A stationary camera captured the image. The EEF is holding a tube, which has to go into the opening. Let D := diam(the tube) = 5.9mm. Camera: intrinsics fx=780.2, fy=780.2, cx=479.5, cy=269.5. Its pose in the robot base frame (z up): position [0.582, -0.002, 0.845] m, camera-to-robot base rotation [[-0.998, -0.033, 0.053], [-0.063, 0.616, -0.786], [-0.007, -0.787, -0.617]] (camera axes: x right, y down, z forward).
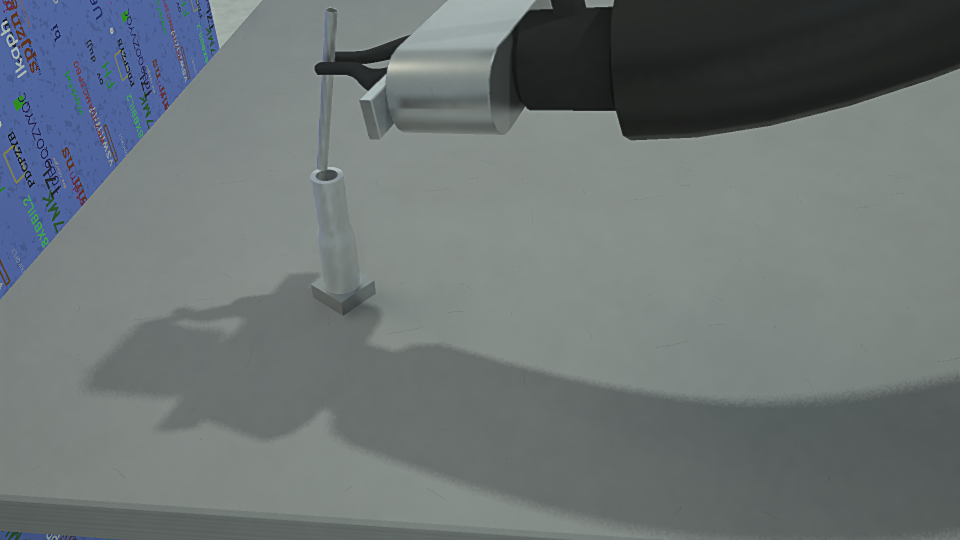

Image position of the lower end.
[322, 167]
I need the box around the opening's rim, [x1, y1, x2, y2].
[315, 169, 337, 181]
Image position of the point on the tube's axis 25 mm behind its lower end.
[324, 128]
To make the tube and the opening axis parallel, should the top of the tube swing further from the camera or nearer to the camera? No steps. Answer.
further
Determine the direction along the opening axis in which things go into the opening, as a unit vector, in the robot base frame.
[0.00, 0.00, -1.00]
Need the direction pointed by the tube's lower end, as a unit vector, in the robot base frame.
[0.19, -0.03, -0.98]
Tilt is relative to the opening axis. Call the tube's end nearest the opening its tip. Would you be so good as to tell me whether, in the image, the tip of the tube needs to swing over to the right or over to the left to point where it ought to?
It needs to swing 10° over to the right.
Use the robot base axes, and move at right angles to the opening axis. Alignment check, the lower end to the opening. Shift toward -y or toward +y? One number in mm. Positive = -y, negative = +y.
-0.6
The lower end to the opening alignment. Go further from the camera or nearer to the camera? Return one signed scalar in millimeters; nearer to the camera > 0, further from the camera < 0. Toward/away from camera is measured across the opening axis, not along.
1.2
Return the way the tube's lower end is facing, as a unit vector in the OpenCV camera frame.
[-0.18, 0.75, 0.64]
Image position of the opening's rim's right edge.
[337, 173]
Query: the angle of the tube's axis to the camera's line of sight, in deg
56
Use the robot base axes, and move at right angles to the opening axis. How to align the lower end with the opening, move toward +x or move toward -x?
-x
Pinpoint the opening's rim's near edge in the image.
[327, 180]
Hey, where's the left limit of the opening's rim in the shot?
[315, 176]
